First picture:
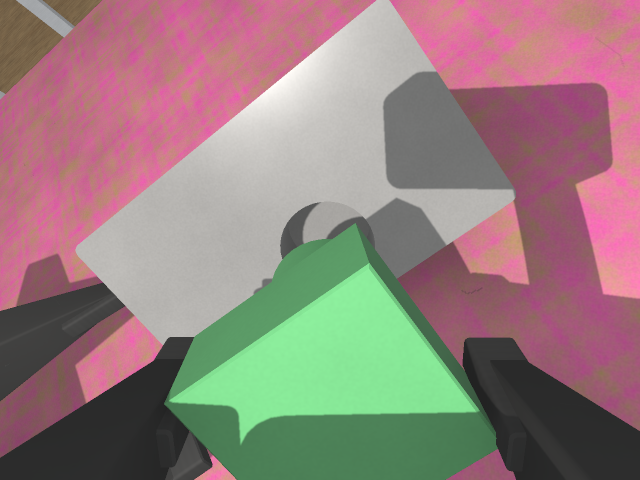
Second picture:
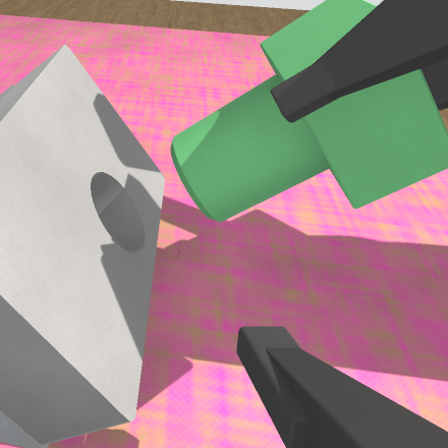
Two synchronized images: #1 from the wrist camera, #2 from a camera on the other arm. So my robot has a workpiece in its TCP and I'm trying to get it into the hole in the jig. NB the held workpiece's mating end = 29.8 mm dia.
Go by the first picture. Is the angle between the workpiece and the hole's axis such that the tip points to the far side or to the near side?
Far side
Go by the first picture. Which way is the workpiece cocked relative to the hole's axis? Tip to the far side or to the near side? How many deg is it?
2° to the far side
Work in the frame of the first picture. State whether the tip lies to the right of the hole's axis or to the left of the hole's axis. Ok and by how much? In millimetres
0 mm
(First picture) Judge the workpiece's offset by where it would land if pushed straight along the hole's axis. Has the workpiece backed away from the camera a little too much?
Yes
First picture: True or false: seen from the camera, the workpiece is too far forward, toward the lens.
False
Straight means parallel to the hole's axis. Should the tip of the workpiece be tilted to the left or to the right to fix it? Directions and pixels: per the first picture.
The tip should be tilted to the right.
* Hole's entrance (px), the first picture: (327,247)
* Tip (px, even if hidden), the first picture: (326,289)
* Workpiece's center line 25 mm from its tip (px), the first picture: (330,331)
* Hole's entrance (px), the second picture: (119,211)
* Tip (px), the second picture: (192,181)
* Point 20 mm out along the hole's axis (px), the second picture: (170,184)
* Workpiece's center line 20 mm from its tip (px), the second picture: (254,147)
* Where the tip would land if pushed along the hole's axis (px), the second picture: (122,219)
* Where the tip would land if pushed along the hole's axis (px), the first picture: (328,255)
